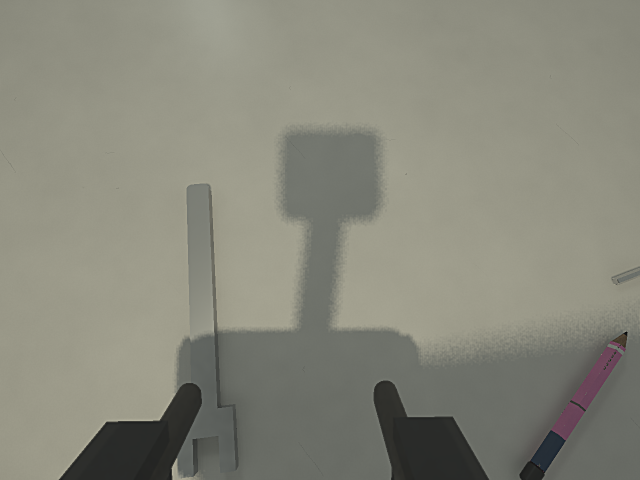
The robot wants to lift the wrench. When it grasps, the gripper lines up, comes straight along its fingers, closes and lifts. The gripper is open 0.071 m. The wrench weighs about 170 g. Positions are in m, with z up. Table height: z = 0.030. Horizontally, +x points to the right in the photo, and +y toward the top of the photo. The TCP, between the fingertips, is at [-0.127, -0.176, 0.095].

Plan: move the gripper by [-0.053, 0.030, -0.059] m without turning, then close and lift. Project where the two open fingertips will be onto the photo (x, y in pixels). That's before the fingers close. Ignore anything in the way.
[143, 326] and [265, 325]

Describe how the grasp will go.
It's held firmly, and lifts cleanly.

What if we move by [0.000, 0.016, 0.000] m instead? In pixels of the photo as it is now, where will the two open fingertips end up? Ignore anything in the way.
[205, 355] and [371, 353]

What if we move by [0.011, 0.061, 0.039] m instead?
[217, 229] and [415, 228]

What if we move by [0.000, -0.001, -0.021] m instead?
[214, 391] and [366, 389]

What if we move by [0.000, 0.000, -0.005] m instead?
[205, 394] and [371, 392]
